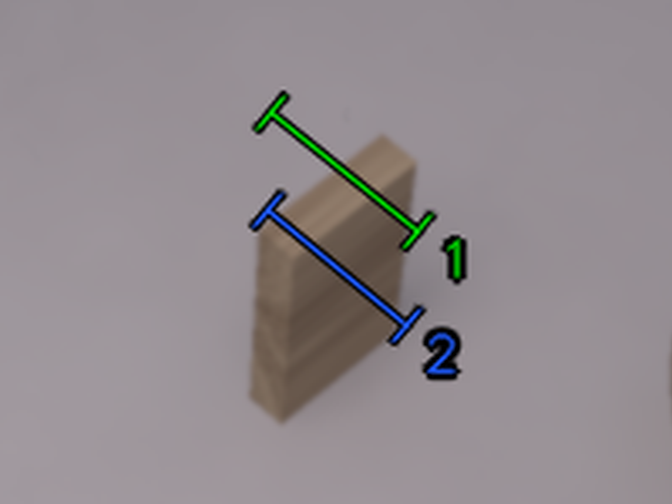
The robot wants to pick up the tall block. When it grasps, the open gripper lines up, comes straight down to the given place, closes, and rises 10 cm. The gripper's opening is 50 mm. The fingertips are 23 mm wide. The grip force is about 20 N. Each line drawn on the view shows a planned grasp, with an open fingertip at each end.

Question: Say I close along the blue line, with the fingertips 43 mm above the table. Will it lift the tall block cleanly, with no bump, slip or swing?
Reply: Yes
